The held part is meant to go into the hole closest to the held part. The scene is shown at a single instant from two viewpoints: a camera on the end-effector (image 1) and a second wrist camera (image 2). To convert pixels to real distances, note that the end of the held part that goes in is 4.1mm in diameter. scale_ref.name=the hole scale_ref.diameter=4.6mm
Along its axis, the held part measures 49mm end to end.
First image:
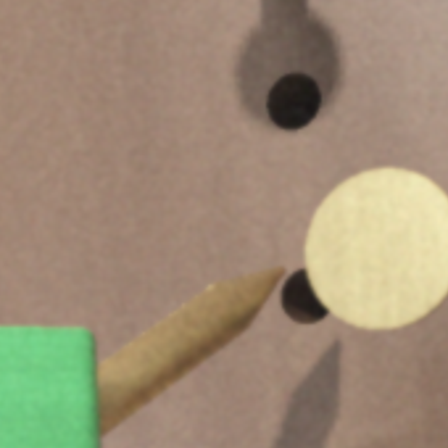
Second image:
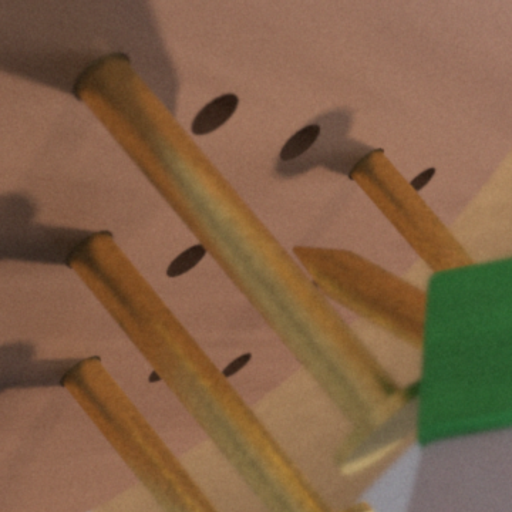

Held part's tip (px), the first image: [282, 269]
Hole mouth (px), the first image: [307, 296]
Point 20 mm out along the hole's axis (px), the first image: [209, 288]
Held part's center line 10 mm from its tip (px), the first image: [194, 332]
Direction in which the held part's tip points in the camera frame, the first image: [0.70, -0.52, 0.49]
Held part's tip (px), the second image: [295, 249]
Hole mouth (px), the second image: [214, 114]
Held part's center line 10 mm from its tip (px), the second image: [371, 292]
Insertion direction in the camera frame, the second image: [-0.64, -0.75, 0.14]
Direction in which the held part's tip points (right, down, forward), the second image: [-0.68, -0.40, 0.62]
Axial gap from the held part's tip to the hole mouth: 12.2 mm
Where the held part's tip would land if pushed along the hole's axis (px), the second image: [202, 139]
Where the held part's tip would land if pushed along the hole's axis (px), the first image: [335, 276]
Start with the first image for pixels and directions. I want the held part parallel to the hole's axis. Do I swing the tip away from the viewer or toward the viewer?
Away
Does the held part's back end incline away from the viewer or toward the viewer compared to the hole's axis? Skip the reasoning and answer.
Away
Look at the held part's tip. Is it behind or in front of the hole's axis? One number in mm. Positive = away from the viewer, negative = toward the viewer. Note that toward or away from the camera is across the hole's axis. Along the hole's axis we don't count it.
-2.1
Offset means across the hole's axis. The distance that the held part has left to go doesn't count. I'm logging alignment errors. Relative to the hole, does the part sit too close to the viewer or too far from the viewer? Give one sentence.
It sits too close to the viewer.
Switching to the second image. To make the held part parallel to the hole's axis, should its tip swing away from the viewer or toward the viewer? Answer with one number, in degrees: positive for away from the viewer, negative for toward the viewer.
-32
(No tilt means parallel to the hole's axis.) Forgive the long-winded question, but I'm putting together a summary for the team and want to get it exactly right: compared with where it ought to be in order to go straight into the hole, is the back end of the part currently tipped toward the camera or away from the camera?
Toward
